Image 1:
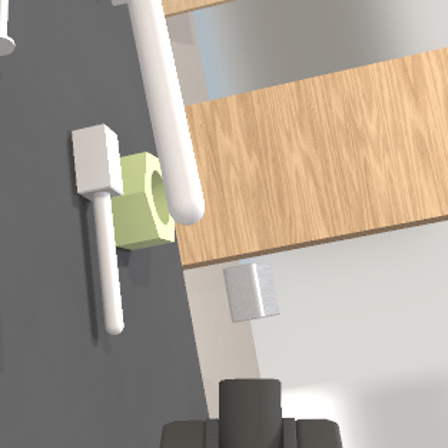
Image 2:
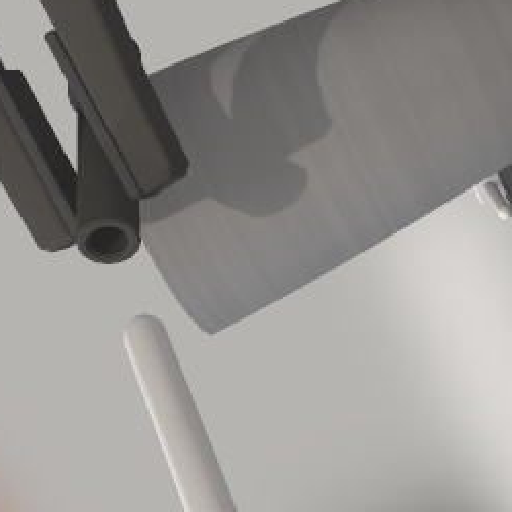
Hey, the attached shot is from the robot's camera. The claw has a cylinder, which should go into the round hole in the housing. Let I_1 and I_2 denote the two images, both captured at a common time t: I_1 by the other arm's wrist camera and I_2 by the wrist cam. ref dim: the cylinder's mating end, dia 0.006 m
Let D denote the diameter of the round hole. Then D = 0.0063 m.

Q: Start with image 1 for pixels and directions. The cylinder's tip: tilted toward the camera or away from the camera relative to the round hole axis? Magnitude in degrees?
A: 8 degrees toward
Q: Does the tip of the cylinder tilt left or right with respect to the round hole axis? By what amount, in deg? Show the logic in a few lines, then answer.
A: Tip at [190, 223]
30 mm back along its center line: [157, 66]
If it were straight, that would be at [189, 52]
The difference has a component of 33.3 px left
At about 5.78 px/mm, that's 33.3 / 5.78 = 5.8 mm
Its tail end leans asin(5.8 / 30) = 11° that way, so its tip points right
Final answer: 11 degrees right
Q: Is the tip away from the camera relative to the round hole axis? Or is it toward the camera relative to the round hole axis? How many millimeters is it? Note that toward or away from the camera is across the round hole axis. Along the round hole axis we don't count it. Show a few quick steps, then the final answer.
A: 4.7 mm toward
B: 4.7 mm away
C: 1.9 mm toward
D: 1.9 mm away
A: Image 1: tip at [190, 223], round hole at [249, 380]
Image 2: tip at [139, 321], round hole at [108, 243]
Let g be the gap along the axis, d the offset away from image 1's camera, and s the offset to the right in image 1
s ≈ -9.5 mm
In image 1 it looks 25.3 mm out along the axis: 1.0 g - 0.06 d = 25.3
In image 2 it looks 4.0 mm across the axis (right is positive): 0.66 d - 0.75 s = 4.0
Solving: g = 25.0 mm, d = -4.7 mm
Final answer: A
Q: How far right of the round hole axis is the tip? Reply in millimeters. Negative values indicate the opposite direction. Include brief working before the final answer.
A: Tip at [190, 223], round hole at [249, 380]
Gap along the axis ≈ 25.0 mm
Pushed straight in, it lands at [190, 379]
Its miss has a component of 59.4 px left
Scale that way ≈ 6.28 px/mm
Offset = 59.4 / 6.28 = 9.5 mm
Final answer: -9.5
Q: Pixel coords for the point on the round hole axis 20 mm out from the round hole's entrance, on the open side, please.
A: [247, 258]
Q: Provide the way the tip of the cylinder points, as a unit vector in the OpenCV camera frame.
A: [0.21, 0.90, -0.37]
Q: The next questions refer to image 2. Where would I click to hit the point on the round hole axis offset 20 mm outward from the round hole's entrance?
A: [110, 340]
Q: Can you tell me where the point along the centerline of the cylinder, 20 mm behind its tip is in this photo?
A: [180, 430]
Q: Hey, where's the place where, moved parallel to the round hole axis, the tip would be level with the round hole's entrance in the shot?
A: [134, 197]
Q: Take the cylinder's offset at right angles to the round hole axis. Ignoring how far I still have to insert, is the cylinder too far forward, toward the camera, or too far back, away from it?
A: It's too far forward.
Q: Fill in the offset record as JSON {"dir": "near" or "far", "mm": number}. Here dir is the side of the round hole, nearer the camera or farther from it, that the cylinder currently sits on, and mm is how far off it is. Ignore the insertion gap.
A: {"dir": "near", "mm": 9.7}
